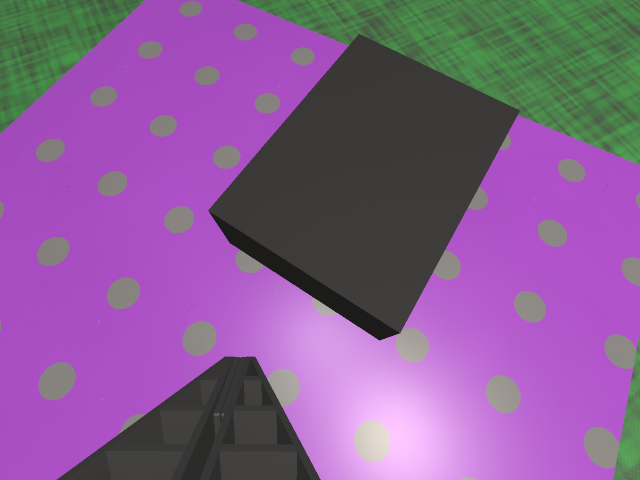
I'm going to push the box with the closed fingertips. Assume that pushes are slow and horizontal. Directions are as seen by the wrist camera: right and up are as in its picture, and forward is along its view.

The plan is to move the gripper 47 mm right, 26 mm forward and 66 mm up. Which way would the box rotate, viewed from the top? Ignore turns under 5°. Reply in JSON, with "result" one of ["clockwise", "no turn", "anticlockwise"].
{"result": "no turn"}

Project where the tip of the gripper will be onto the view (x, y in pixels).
[351, 210]

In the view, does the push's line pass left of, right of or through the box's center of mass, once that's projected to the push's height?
Through it
